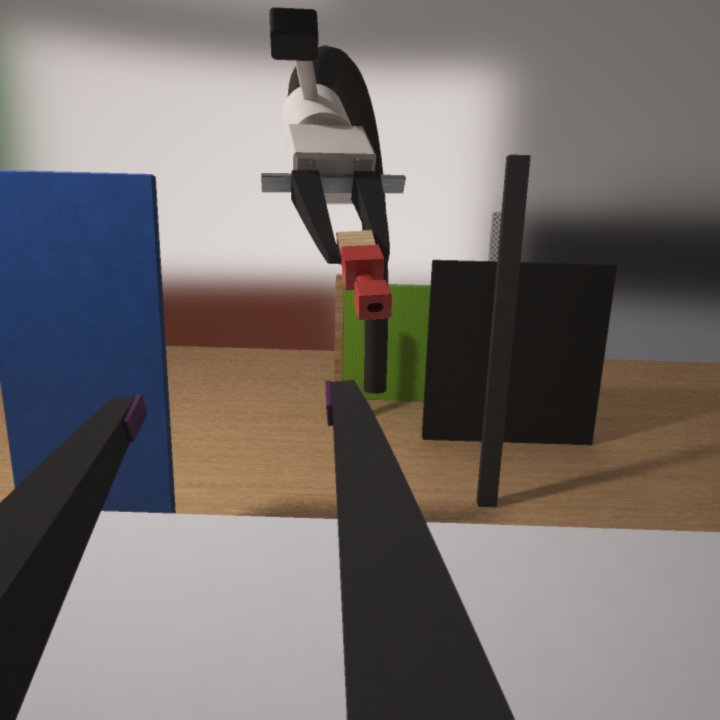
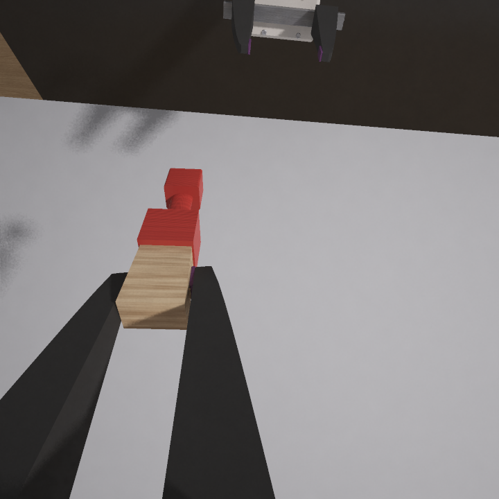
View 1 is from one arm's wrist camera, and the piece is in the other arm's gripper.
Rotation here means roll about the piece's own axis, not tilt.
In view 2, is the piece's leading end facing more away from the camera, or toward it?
Away
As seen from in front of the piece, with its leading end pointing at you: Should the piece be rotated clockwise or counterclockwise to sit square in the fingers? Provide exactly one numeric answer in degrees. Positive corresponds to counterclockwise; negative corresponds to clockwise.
-4
